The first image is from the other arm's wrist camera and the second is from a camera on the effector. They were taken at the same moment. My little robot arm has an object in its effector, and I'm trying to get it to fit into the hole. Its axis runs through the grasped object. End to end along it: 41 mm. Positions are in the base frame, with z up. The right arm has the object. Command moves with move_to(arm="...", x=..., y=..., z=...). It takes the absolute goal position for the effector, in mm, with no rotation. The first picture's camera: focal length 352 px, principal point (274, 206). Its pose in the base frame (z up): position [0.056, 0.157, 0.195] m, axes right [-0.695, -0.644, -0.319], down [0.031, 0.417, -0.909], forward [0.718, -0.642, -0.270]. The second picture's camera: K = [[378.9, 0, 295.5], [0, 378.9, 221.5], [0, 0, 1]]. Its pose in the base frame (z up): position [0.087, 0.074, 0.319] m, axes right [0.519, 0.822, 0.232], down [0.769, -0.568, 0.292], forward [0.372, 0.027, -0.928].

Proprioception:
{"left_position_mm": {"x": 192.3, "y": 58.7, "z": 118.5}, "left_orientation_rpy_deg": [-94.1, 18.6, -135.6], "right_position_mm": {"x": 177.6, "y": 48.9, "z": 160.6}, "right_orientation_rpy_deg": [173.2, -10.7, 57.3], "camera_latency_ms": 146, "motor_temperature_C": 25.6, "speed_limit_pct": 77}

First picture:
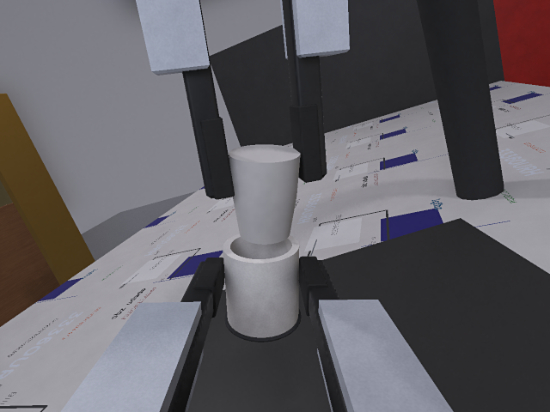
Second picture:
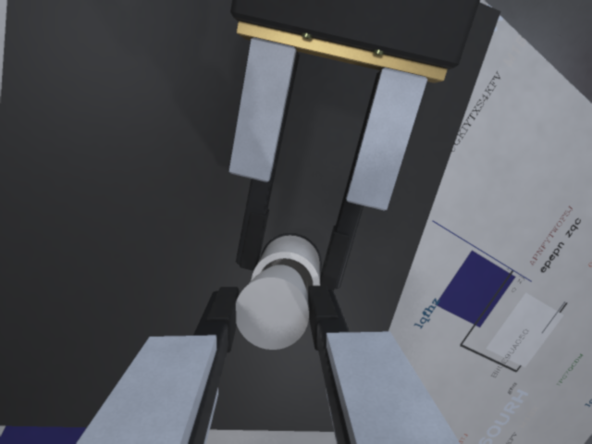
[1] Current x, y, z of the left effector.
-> {"x": 192.3, "y": 58.7, "z": 118.5}
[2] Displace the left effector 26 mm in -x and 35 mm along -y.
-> move_to(arm="left", x=166.3, y=23.7, z=118.5)
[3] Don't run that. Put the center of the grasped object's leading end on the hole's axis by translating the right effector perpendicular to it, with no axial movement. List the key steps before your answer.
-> Now at {"x": 177.6, "y": 48.9, "z": 160.6}
Move by {"x": 1.9, "y": 0.8, "z": 0.7}
x: 177.6 + 1.9 = 179.5
y: 48.9 + 0.8 = 49.7
z: 160.6 + 0.7 = 161.3
Answer: move_to(arm="right", x=179.5, y=49.7, z=161.3)
